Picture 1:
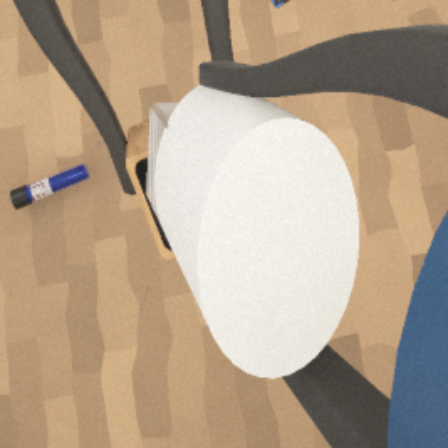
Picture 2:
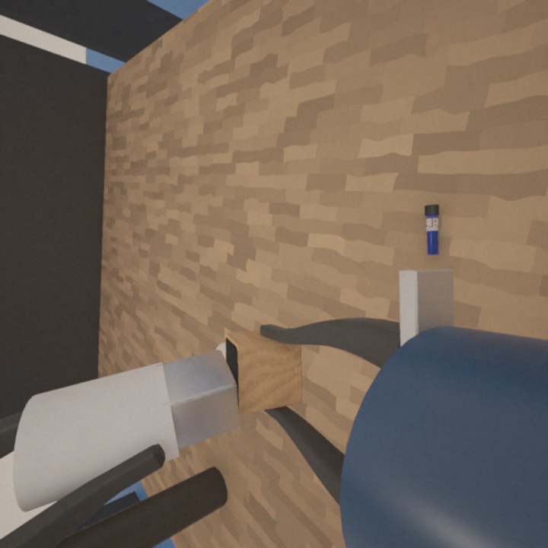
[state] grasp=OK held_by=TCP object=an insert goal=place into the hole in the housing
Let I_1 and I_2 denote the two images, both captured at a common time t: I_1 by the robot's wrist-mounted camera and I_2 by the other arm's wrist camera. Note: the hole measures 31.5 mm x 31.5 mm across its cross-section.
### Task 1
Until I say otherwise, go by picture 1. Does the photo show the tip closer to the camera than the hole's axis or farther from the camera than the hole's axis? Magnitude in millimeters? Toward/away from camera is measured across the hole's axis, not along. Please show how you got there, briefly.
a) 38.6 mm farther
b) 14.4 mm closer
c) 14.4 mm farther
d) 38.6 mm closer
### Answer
Picture 1: tip at [194, 148], hole at [197, 189]
Picture 2: tip at [229, 386], hole at [231, 370]
Let g be the gap along the axis, d the offset away from picture 1's camera, and s the offset to the right in picture 1
s ≈ 1.8 mm
In picture 1 it looks -11.9 mm out along the axis: 0.37 g + 0.93 d - 0.01 s = -11.9
In picture 2 it looks 1.6 mm out along the axis: 0.98 g + 0.18 d + 0.08 s = 1.6
Solving: g = 4.1 mm, d = -14.4 mm
So: b

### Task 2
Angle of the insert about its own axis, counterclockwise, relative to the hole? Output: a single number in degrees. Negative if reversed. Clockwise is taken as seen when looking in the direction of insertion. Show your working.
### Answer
Across its tip, its midline runs from [149, 149] to [237, 147]
Matched to the hole, that would run from [152, 167] to [235, 130]
So it's rolled about 23° clockwise
So: -23

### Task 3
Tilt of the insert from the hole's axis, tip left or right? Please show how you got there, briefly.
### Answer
Tip at [194, 148]
50 mm back along its center line: [236, 196]
If it were straight, that would be at [209, 215]
The difference has a component of 30.2 px right
At about 4.23 px/mm, that's 30.2 / 4.23 = 7.1 mm
Its tail end leans asin(7.1 / 50) = 8° that way, so its tip points left
So: left

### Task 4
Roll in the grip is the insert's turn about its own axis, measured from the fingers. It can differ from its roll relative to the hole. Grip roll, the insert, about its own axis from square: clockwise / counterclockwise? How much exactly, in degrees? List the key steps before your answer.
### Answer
Across its tip, its midline runs from [149, 149] to [237, 147]
Square in the fingers, that would run from [149, 154] to [237, 143]
So it's rolled about 6° clockwise
So: clockwise, 6 deg

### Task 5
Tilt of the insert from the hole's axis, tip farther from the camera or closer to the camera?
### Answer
farther

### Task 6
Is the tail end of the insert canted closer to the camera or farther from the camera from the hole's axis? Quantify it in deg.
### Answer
closer, 3 deg

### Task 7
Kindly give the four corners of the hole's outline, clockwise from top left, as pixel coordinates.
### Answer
[131, 163], [227, 125], [260, 215], [167, 254]

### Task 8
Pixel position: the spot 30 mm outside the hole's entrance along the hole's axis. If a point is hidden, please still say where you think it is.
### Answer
[205, 231]

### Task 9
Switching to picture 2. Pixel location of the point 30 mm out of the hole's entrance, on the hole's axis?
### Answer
[174, 377]

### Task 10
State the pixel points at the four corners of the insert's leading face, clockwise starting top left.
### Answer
[220, 349], [236, 384], [239, 427], [224, 388]

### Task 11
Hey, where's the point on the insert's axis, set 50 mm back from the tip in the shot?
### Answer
[122, 419]

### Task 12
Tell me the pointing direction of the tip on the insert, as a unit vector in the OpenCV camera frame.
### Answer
[0.92, -0.17, 0.36]

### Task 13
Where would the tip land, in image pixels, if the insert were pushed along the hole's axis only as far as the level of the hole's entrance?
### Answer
[237, 385]

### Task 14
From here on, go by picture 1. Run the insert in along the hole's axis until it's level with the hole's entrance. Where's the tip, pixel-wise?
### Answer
[193, 144]
